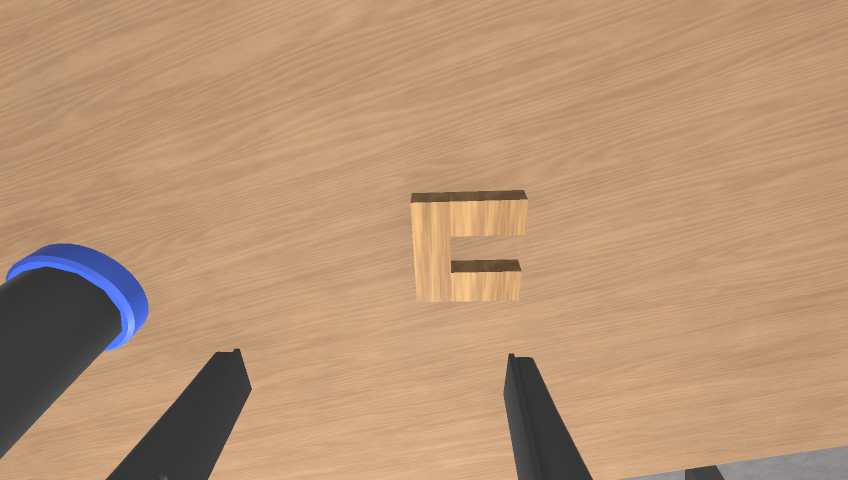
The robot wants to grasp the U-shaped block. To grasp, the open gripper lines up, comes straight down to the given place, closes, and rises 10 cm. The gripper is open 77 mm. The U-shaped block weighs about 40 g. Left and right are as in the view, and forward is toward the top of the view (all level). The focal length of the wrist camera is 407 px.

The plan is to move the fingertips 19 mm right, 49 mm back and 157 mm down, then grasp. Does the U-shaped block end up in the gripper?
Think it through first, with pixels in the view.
Open fingertips: [380, 246] and [492, 247]
Their height above the table: 6 mm
Way in: clear.
The fingers overlap it by 9 mm from their tips.
Width at the pads: 25 mm
Once gripped, the pads press on it head-on.
Weight: about 40 g
Center of mass: [461, 249], 21 mm horizontally from the middle of where it's gripped
The pads can hold that.
Answer: Yes.

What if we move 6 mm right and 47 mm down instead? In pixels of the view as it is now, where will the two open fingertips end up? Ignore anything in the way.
[308, 279] and [503, 282]

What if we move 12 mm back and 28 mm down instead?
[284, 334] and [491, 337]

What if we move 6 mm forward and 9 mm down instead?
[253, 332] and [503, 337]

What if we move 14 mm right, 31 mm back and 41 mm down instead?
[334, 348] and [517, 352]

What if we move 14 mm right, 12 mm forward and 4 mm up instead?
[282, 351] and [566, 356]

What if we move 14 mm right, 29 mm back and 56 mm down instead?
[340, 321] and [511, 323]
